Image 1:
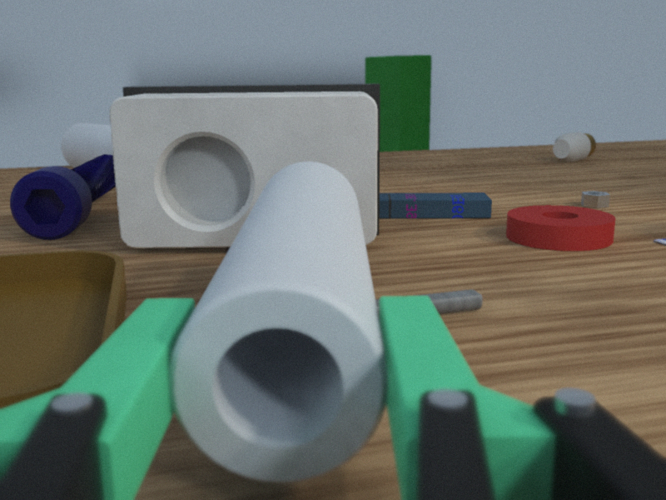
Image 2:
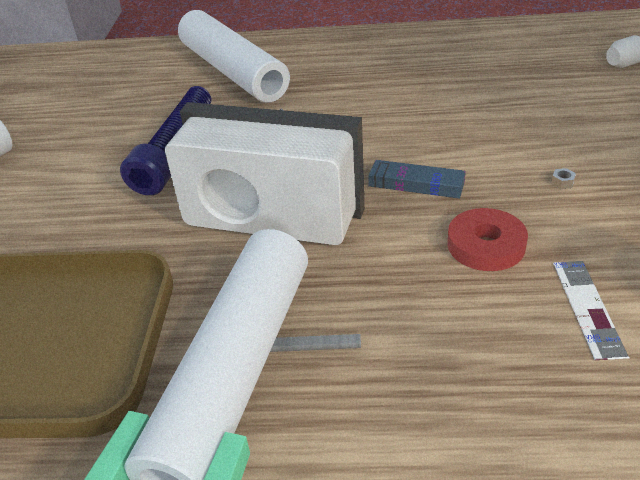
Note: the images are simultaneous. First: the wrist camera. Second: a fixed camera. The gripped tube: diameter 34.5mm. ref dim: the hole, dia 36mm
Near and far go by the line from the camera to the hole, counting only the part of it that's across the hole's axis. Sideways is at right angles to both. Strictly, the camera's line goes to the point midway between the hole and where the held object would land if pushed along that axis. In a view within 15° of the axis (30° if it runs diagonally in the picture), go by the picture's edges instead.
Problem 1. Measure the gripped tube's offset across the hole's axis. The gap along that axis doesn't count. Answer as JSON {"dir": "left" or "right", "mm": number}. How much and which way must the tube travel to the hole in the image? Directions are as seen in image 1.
{"dir": "left", "mm": 43}
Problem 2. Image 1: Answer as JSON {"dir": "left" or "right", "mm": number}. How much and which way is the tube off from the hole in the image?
{"dir": "right", "mm": 43}
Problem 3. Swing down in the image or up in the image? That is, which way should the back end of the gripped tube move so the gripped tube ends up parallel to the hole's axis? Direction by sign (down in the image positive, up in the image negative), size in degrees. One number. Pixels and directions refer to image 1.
0
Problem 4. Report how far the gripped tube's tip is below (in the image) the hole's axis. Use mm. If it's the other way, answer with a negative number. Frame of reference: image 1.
+4
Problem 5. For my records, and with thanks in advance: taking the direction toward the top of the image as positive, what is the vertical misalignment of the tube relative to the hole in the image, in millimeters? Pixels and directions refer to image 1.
-4 mm
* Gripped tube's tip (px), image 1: (308, 211)
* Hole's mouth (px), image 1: (204, 182)
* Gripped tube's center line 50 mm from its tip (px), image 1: (302, 247)
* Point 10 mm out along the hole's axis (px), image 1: (199, 186)
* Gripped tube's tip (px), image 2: (277, 254)
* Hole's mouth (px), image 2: (228, 197)
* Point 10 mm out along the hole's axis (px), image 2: (222, 207)
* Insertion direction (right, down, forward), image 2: [0.28, -0.64, 0.72]
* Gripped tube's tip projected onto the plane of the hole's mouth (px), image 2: (298, 211)
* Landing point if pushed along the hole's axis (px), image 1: (311, 192)
